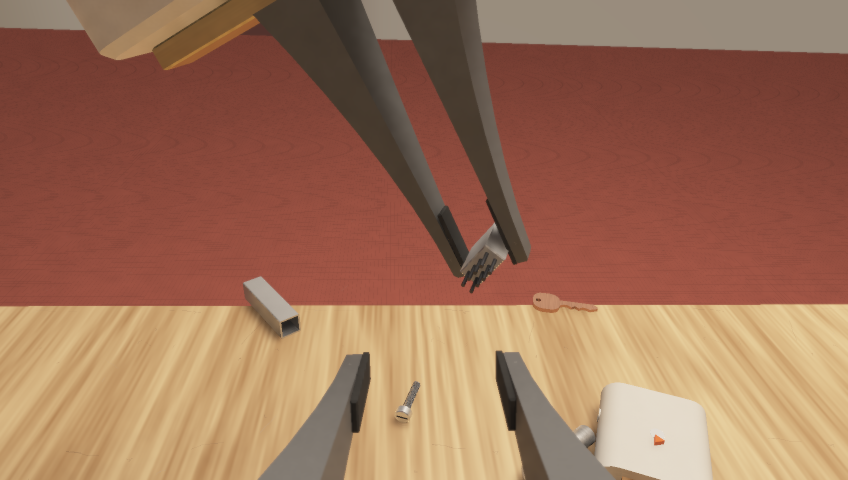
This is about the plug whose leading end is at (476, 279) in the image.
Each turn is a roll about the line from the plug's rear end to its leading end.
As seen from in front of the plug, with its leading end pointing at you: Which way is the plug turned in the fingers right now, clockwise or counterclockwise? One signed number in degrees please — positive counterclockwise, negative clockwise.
30
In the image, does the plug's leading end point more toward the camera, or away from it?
Toward
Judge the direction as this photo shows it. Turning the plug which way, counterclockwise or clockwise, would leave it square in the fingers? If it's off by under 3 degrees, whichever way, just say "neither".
Clockwise
